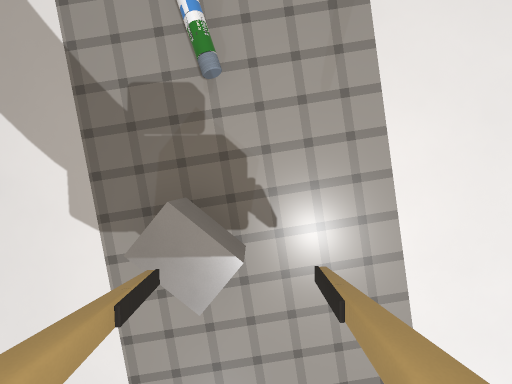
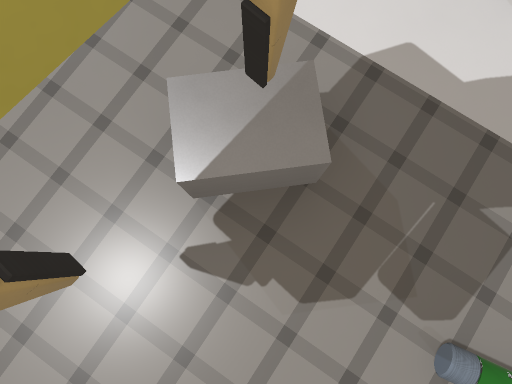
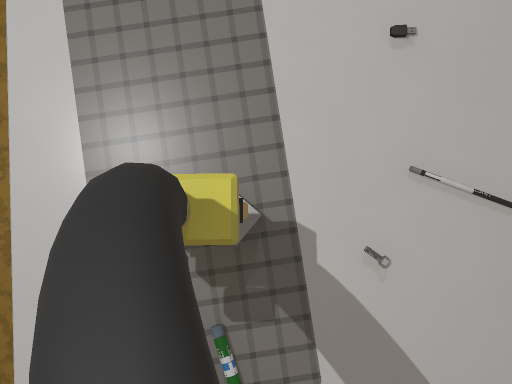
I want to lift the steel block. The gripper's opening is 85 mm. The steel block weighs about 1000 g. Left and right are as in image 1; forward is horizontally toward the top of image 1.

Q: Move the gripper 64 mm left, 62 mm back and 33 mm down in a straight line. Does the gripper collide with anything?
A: No.
